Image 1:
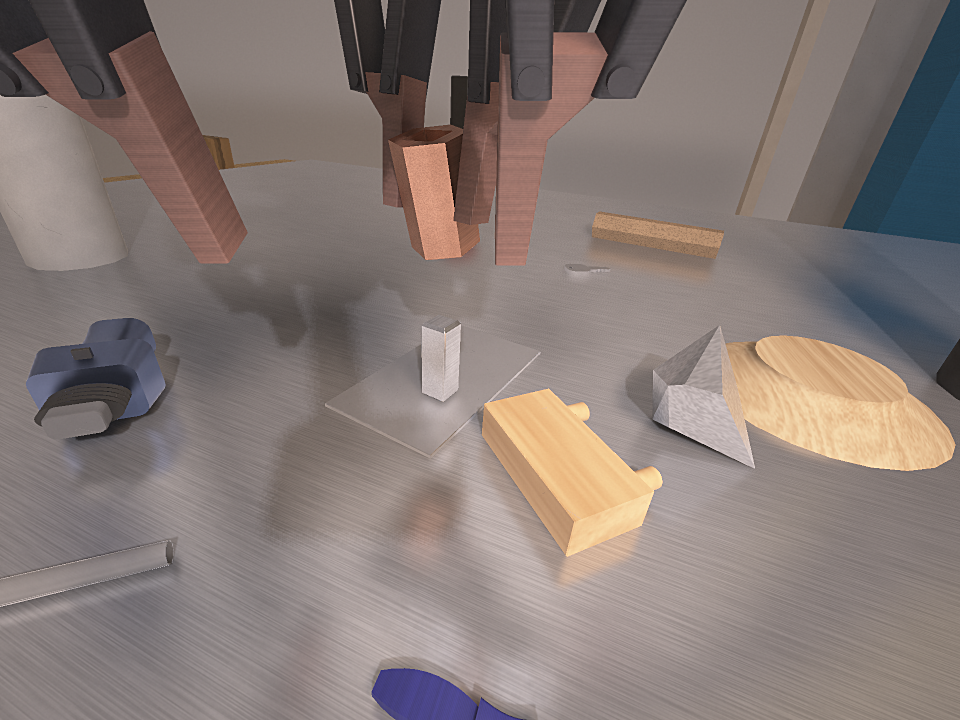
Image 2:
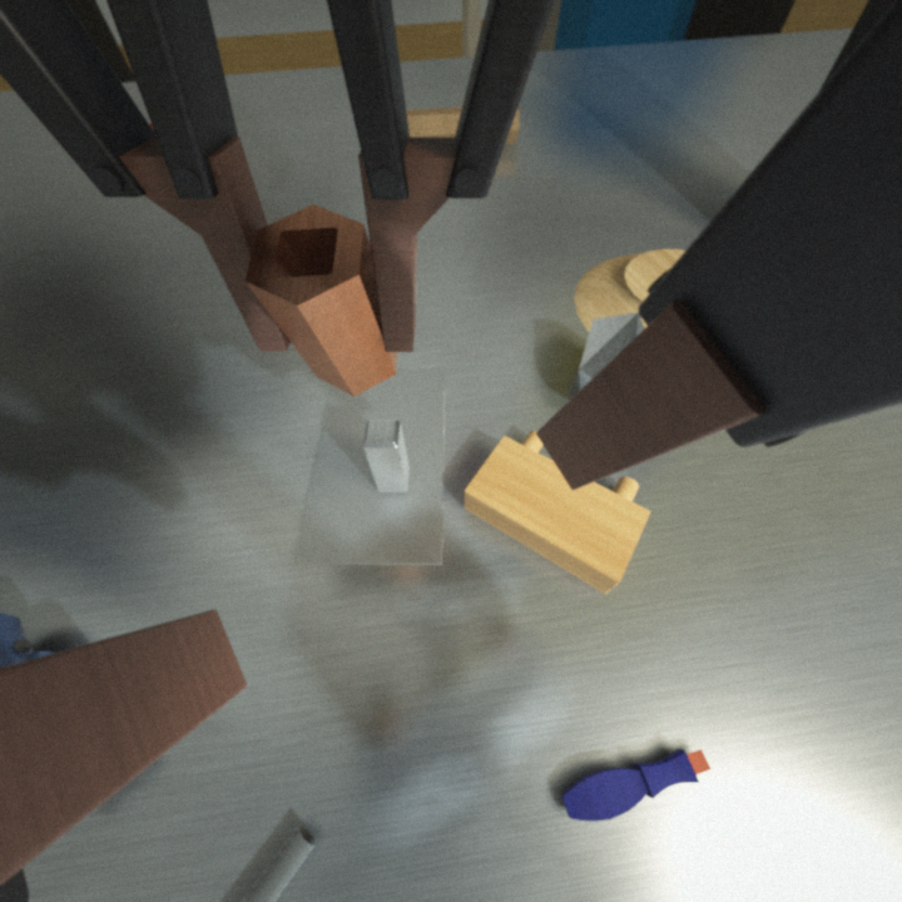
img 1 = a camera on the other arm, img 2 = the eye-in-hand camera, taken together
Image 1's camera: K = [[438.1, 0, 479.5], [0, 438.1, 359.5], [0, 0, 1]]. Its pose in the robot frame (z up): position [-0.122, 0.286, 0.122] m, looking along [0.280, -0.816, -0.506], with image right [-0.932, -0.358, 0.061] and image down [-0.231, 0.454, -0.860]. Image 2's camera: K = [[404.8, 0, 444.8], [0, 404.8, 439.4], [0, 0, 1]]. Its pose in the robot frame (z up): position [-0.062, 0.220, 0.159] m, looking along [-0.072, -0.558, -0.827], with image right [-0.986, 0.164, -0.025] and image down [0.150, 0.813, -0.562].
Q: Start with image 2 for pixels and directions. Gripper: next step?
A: Swing the held hex adapter's tail end 7 deg right and 12 deg away from the camera, pivoting on its leading end. Move the held hex adapter 0.8 mm right and 6.7 mm toward the camera. Then guide it straight on.
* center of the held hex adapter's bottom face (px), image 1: (445,244)
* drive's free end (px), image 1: (441,321)
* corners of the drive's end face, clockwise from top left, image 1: (424,322), (438,314), (458,320), (444,329)
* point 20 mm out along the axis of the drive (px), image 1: (442,276)
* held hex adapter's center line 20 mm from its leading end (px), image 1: (437,195)
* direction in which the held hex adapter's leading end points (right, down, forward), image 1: [0.10, 0.75, 0.65]
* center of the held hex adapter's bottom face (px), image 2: (358,356)
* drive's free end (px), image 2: (381,431)
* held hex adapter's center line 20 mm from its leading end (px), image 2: (337,314)
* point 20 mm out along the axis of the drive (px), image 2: (371,395)
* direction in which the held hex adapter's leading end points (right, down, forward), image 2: [0.07, 0.35, 0.93]
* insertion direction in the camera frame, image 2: [0.03, 0.56, 0.83]
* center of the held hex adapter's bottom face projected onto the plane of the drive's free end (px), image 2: (375,417)
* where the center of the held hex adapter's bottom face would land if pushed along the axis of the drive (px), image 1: (444,314)

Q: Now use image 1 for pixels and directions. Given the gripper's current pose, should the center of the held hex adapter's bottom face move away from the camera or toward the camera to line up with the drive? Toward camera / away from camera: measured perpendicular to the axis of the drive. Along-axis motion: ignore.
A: toward

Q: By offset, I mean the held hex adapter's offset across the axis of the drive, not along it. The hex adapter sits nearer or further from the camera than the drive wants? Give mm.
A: Further, 6.7 mm.

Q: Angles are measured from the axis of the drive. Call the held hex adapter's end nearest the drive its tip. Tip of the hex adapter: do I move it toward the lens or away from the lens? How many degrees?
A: Toward the lens, 10°

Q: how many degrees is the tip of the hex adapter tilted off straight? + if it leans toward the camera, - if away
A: -10°
